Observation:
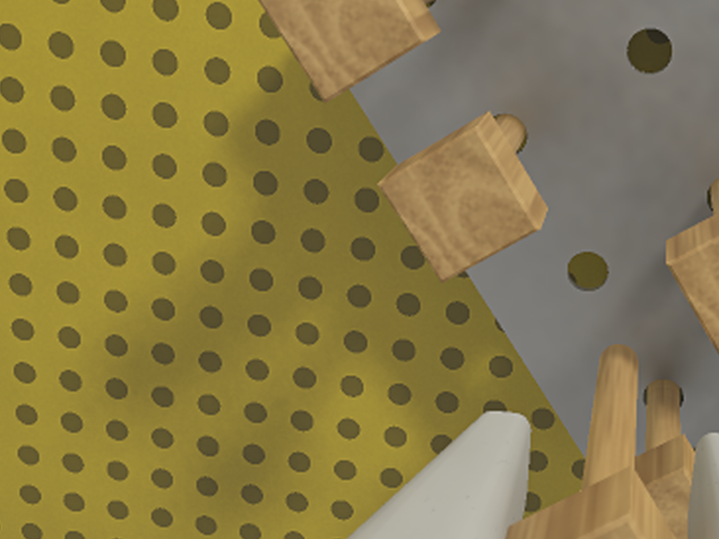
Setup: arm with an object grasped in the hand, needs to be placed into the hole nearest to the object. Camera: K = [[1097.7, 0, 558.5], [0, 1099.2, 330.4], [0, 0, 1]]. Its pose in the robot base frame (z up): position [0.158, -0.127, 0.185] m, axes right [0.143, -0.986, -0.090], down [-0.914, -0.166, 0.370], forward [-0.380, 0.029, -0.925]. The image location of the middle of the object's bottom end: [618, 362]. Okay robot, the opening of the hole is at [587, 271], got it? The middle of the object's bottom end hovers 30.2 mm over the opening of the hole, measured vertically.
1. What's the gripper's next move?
Tilt the object's tail end 5° away from the viewer, pivoting on its tip. Shift the object 7.4 mm to the left and 3.5 mm toward the viewer. Then slide it straight in.
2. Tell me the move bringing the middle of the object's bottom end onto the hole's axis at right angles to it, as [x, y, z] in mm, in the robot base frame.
[3.4, 7.4, 0.0]
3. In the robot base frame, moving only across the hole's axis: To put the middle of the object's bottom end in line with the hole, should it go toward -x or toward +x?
+x
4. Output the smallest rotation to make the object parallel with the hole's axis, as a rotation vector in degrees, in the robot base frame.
[0, -5, 0]
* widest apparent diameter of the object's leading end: 39 px
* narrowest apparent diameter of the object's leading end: 37 px
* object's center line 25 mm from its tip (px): [613, 422]
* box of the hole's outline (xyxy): [566, 251, 608, 291]
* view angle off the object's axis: 19°
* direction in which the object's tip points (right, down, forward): [0.08, -0.29, 0.95]
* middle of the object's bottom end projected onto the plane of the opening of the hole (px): [625, 296]
